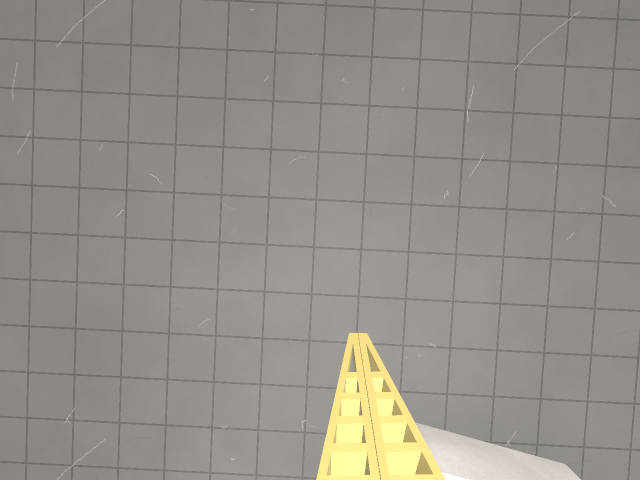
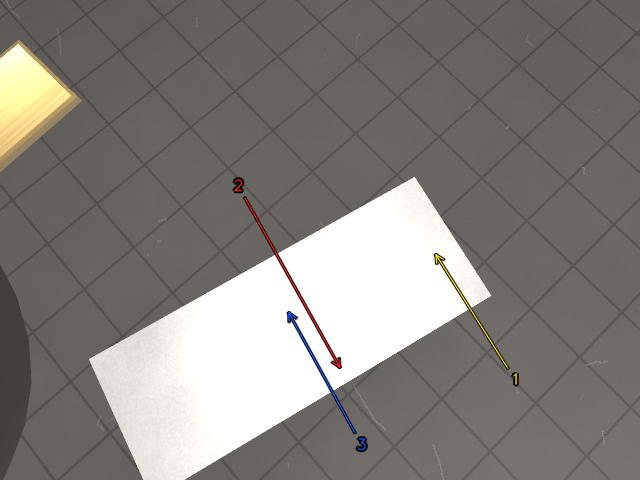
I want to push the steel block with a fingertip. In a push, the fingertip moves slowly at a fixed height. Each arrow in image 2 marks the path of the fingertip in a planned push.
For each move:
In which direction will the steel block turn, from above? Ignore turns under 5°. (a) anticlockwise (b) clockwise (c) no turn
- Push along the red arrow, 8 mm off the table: b
